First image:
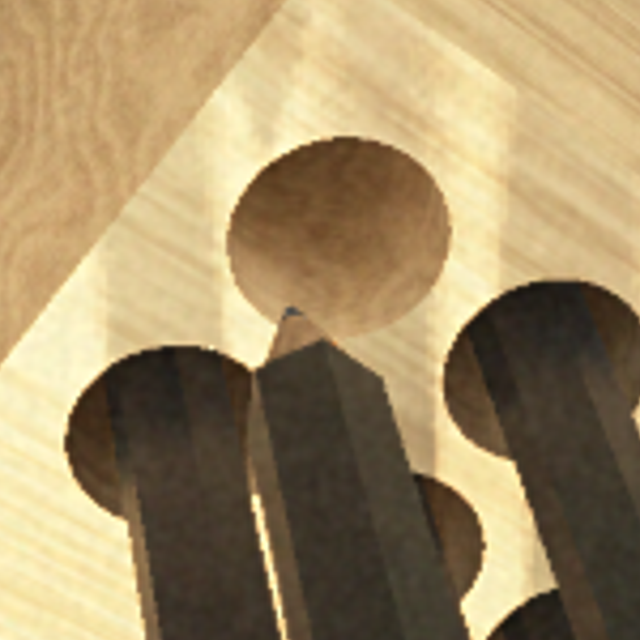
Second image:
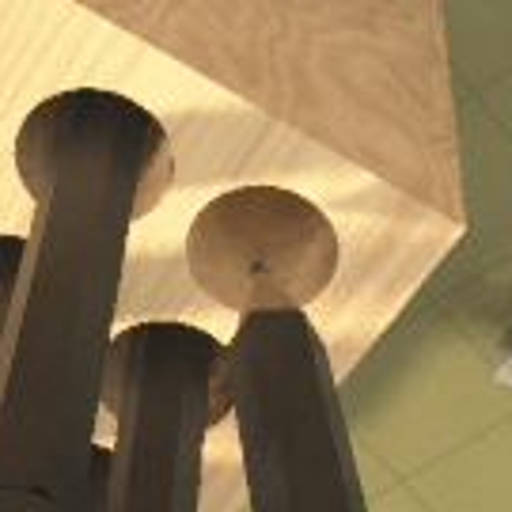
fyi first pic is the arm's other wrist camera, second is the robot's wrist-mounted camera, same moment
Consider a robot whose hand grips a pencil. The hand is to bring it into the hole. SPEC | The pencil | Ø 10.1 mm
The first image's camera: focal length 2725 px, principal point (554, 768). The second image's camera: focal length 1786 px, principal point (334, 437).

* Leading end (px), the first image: (291, 312)
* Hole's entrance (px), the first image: (339, 240)
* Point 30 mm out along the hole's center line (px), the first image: (405, 457)
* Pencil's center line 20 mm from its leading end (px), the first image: (320, 427)
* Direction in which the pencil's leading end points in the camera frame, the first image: [-0.18, -0.53, 0.83]
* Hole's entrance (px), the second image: (262, 252)
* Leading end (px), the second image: (257, 264)
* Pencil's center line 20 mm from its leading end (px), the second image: (279, 366)
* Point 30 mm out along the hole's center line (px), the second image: (252, 412)
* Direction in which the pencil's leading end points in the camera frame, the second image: [-0.14, -0.57, 0.81]
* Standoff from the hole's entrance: 0.0108 m
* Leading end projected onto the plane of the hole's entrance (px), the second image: (261, 211)
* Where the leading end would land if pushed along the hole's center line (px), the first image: (271, 239)
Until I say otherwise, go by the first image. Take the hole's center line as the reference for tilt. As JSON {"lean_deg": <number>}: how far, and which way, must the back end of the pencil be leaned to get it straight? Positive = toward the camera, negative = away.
{"lean_deg": -8}
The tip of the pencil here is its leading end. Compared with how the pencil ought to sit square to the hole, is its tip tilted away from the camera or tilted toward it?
Away from the camera
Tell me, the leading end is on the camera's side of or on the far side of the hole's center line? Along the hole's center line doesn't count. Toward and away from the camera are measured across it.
Camera's side
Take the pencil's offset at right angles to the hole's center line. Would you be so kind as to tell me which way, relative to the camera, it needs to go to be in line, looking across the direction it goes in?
Away from the camera
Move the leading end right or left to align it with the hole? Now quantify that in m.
0.0050 m right
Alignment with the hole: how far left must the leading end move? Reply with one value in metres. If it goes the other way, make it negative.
-0.0050
